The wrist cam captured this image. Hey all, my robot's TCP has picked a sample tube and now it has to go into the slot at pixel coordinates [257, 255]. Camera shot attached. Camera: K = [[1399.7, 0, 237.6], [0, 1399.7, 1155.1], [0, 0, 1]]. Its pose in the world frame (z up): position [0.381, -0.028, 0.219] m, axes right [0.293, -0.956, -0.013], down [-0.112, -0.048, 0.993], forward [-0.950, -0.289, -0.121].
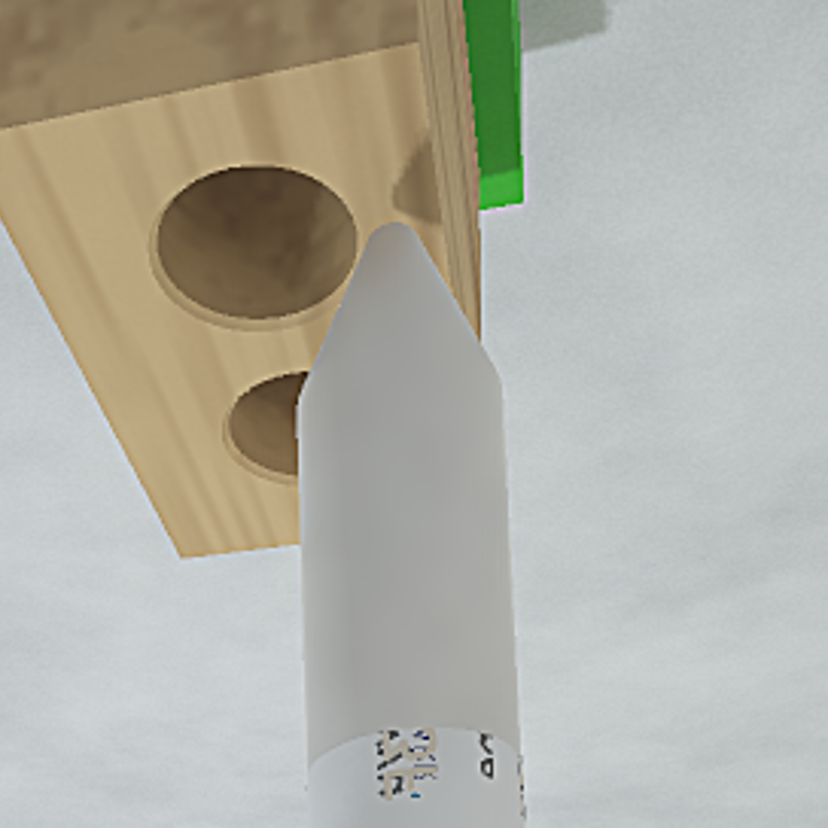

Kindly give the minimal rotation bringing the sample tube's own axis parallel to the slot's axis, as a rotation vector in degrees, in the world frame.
[-1, -2, 0]
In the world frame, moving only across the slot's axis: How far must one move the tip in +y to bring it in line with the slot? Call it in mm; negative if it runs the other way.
10.8
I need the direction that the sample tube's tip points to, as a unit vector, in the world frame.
[-0.03, 0.02, -1.00]
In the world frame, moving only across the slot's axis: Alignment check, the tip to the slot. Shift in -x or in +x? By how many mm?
-x, 10.8 mm
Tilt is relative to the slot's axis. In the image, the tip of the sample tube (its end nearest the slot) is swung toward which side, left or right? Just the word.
left
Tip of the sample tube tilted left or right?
Left
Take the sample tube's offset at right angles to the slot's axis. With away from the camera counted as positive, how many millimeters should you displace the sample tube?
6.4 mm
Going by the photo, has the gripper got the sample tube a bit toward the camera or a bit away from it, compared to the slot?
A bit toward the camera, 6.4 mm.
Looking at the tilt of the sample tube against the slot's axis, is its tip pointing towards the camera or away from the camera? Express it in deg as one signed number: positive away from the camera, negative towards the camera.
1.4
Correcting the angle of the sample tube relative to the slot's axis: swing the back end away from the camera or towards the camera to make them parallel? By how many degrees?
away, 1.4 deg
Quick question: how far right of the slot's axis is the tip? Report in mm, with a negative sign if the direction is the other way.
13.9
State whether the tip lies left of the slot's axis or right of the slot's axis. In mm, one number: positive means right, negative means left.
13.9
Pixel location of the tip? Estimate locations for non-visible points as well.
(392, 242)
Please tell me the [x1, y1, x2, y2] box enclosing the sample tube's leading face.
[367, 222, 417, 261]
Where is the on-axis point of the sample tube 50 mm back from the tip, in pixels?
(410, 713)
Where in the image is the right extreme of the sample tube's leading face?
(417, 241)
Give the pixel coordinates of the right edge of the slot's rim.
(357, 252)
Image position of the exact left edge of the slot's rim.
(157, 258)
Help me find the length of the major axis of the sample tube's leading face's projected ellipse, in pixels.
51 px
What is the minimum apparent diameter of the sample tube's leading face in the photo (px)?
38 px
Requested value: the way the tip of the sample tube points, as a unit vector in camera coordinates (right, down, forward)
[-0.02, -0.99, 0.15]
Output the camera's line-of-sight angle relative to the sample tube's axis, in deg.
48.8 deg
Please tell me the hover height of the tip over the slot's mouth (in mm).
4.4 mm
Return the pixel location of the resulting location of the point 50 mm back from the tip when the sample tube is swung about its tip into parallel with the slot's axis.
(392, 719)
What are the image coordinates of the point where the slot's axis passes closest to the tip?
(256, 293)
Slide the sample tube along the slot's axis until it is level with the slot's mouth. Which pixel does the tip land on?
(392, 202)
